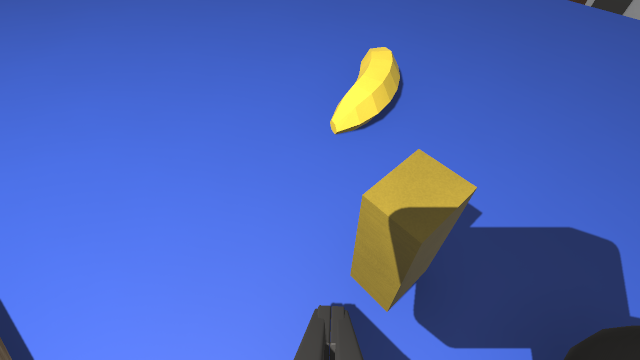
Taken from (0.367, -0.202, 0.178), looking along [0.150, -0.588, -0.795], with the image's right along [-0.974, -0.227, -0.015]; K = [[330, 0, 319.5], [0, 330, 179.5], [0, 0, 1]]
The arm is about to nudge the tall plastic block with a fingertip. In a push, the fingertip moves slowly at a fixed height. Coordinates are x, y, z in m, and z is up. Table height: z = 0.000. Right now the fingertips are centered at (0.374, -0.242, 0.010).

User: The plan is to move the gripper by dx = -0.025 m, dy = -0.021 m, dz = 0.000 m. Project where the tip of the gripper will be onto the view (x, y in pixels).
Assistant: (387, 294)

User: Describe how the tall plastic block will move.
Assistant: It slides, and turns counterclockwise by about 20° (seen from above).

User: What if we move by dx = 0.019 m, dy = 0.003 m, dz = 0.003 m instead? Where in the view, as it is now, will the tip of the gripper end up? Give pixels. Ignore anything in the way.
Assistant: (290, 321)

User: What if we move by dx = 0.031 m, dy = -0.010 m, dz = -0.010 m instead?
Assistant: (277, 296)

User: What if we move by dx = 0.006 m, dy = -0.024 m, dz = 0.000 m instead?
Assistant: (329, 275)
